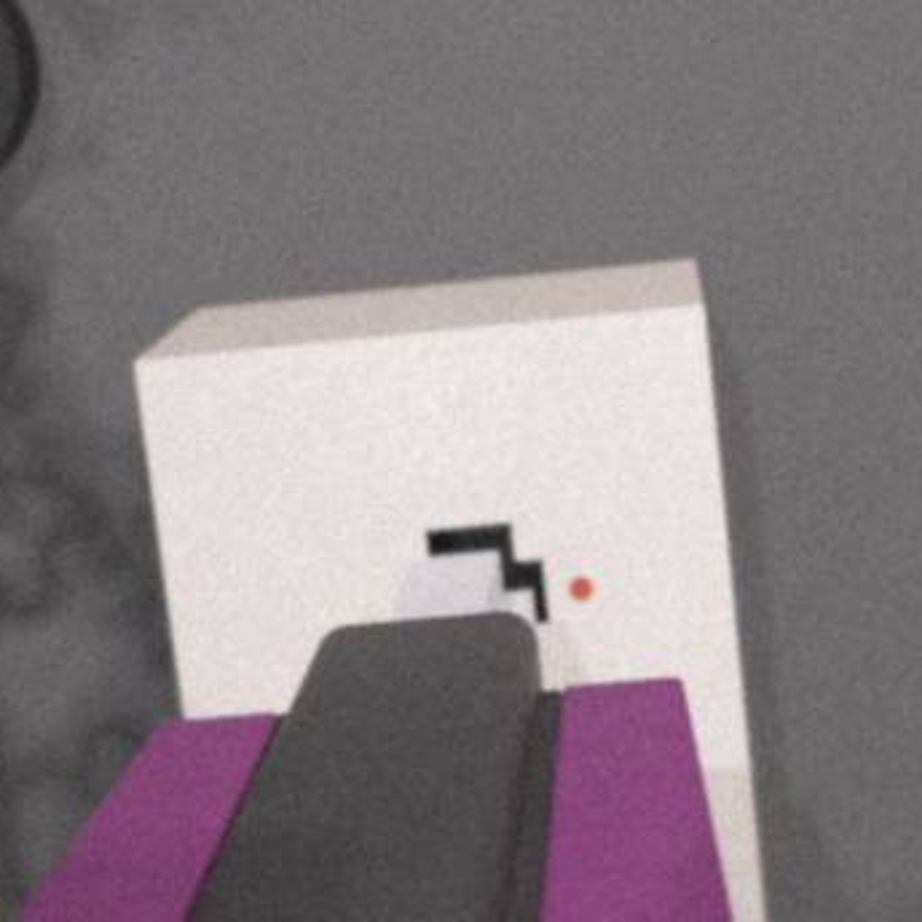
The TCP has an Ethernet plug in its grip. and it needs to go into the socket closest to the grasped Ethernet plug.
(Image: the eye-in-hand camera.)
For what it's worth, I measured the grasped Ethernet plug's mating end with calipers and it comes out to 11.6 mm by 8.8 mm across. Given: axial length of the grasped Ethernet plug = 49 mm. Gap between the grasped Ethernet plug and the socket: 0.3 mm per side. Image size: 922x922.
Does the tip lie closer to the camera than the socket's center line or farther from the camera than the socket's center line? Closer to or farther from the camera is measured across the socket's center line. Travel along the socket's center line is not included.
closer
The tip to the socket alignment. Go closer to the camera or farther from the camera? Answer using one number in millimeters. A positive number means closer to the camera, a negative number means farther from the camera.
-1.0
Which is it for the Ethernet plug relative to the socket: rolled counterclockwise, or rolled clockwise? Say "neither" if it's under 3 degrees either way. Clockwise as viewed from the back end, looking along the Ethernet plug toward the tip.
neither
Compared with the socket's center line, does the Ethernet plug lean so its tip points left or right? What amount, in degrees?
0 degrees
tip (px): (463, 627)
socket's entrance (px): (476, 597)
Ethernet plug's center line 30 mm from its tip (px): (402, 861)
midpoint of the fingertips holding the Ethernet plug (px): (429, 788)
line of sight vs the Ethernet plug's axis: 25 degrees
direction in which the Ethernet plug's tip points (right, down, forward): [0.01, -0.11, 0.99]
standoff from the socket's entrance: 7.8 mm
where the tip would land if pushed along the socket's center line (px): (474, 584)
